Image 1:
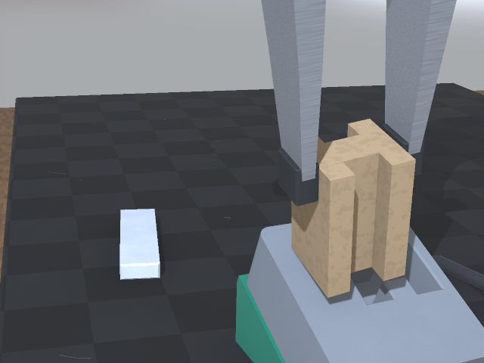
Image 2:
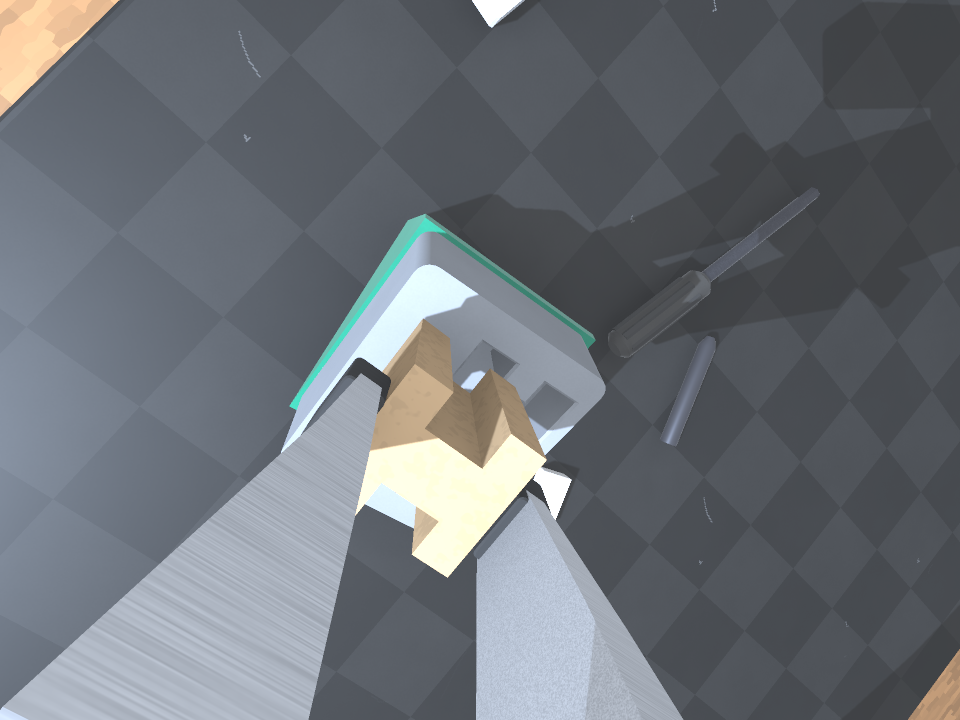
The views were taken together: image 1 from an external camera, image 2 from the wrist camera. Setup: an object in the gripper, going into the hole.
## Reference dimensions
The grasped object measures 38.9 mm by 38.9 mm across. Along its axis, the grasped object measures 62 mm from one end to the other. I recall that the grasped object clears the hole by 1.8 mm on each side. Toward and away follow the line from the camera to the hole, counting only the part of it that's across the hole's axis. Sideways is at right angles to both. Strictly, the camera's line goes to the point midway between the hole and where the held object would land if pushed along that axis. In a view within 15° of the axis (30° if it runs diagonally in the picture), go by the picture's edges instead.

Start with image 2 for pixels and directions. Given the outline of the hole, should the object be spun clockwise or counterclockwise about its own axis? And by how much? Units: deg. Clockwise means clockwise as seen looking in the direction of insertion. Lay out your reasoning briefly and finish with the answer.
Across its tip, its midline runs from [387, 364] to [480, 430]
Matched to the hole, that would run from [386, 365] to [480, 429]
So it's rolled about 1° clockwise
Answer: 1° counterclockwise
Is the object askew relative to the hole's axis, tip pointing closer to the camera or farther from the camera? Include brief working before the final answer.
If it were straight, the object would be seen about 32° from end-on
It's seen about 17° from end-on
Its tail end leans 32 - 17 = 15° closer to the camera, so its tip points farther from the camera
Answer: farther
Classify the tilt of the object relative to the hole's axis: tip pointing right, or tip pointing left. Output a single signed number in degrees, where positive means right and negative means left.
-1
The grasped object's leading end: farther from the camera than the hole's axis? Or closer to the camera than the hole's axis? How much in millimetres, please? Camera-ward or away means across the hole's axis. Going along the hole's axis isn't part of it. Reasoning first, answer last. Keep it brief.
Image 2: tip at [434, 398], hole at [493, 415]
Image 1: tip at [346, 261], hole at [384, 262]
Let g be the gap along the axis, d the offset away from image 2's camera, and s the offset to the right in image 2
s ≈ -20.0 mm
In image 2 it looks -8.9 mm out along the axis: 0.57 g + 0.82 d + 0.07 s = -8.9
In image 1 it looks -6.7 mm out along the axis: 0.74 g - 0.03 d + 0.67 s = -6.7
Solving: g = 8.4 mm, d = -15.0 mm
Answer: 15.0 mm closer
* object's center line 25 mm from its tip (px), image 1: [348, 217]
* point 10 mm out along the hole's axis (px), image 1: [390, 248]
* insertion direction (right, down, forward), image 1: [-0.18, 0.74, 0.64]
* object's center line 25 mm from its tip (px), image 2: [433, 423]
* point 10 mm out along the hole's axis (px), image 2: [495, 432]
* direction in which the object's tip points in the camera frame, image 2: [-0.06, -0.24, 0.97]
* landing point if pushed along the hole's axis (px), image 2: [434, 385]
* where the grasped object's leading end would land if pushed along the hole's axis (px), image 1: [341, 273]
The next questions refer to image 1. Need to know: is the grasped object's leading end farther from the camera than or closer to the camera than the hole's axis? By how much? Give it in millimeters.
18.7 mm closer
